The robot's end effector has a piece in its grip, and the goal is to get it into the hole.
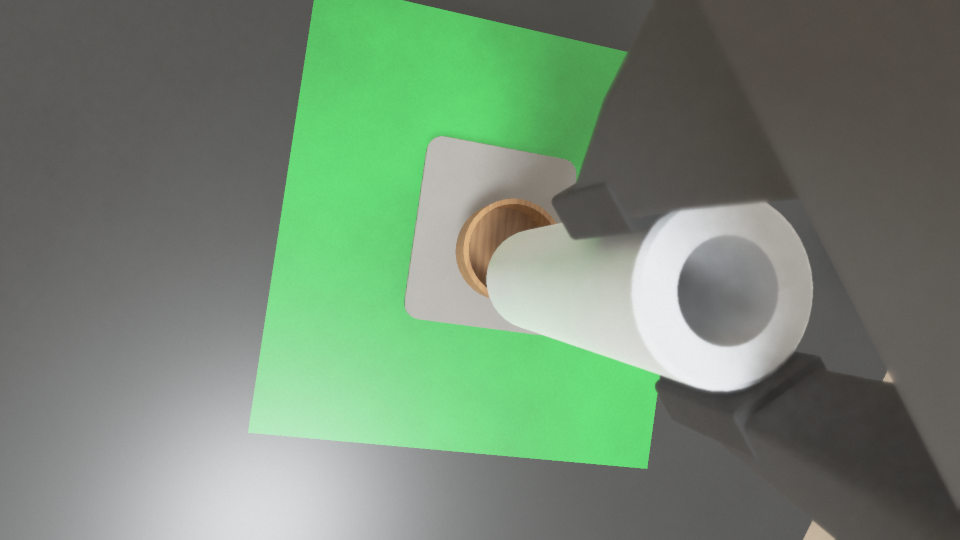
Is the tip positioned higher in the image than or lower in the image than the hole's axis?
Lower
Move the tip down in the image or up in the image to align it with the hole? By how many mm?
Up, 10.2 mm
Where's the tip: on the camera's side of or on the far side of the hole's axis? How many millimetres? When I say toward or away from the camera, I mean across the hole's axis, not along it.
Far side, 2.4 mm
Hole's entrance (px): (514, 250)
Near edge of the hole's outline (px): (468, 251)
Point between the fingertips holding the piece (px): (649, 290)
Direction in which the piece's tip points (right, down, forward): [-0.20, 0.00, 0.98]
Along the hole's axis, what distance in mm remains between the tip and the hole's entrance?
Unclear from nearly end-on: probably 11 to 35 mm. A look from the side would settle it.
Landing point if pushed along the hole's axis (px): (521, 278)
